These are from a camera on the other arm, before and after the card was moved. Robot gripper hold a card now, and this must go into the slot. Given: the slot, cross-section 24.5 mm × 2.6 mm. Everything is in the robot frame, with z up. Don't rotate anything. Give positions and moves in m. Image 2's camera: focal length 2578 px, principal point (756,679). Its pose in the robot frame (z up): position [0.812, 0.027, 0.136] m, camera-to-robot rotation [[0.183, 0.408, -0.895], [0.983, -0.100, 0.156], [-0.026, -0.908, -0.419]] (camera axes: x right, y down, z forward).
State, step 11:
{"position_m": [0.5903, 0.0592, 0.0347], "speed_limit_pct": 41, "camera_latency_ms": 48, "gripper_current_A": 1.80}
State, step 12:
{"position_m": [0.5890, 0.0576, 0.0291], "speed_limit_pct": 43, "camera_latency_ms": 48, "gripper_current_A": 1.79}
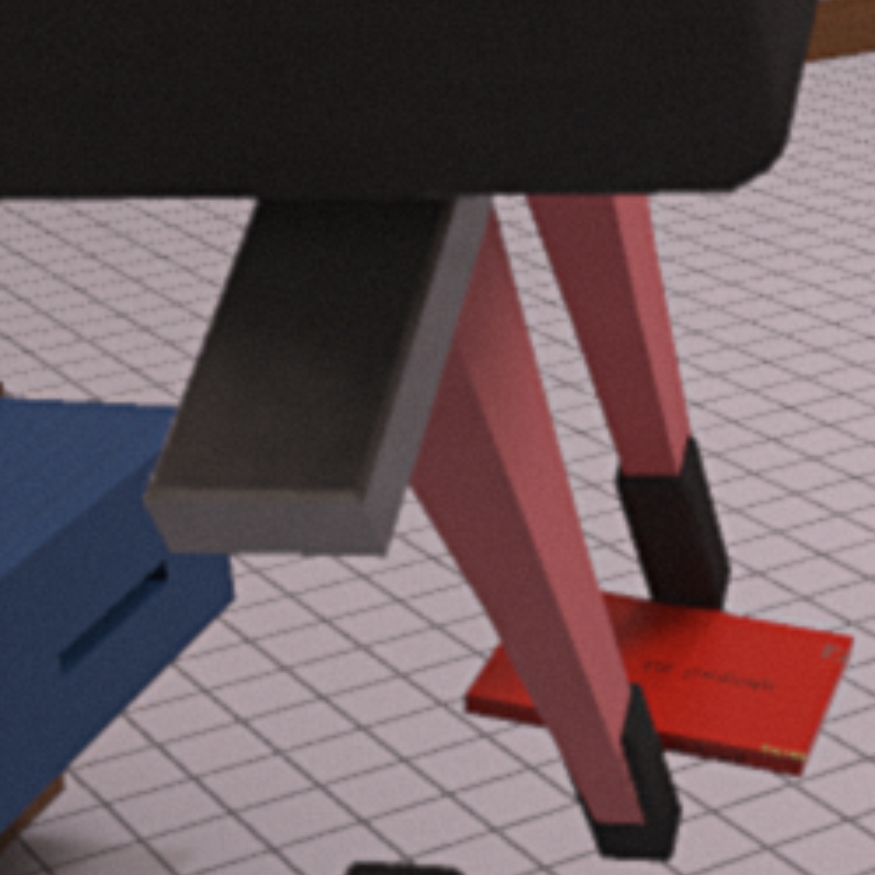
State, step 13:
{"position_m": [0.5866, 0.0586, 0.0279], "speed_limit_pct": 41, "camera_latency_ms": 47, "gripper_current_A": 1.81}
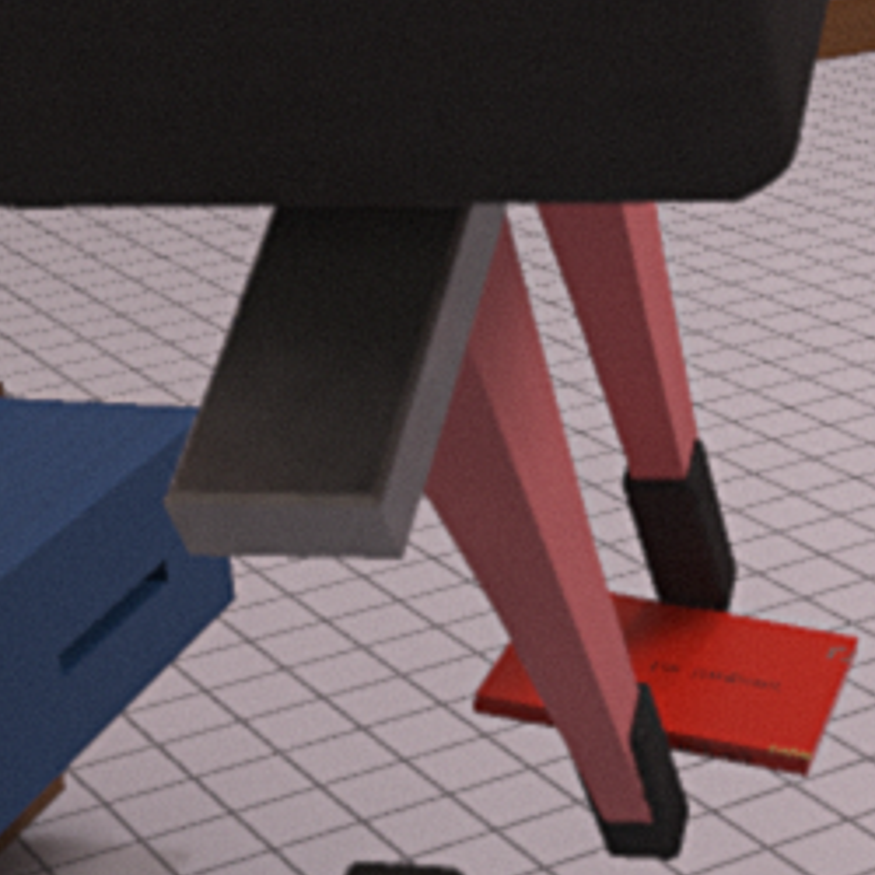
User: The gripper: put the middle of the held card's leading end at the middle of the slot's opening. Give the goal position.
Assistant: [0.5732, 0.0207, 0.0291]
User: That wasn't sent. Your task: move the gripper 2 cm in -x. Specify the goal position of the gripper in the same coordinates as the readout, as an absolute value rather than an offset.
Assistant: [0.5666, 0.0586, 0.0279]
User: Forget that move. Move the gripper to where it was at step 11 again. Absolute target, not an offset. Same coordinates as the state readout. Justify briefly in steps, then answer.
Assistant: Now at [0.5866, 0.0586, 0.0279]
Move by [0.0037, 0.0006, 0.0068]
x: 0.5866 + 0.0037 = 0.5903
y: 0.0586 + 0.0006 = 0.0592
z: 0.0279 + 0.0068 = 0.0347
=> [0.5903, 0.0592, 0.0347]
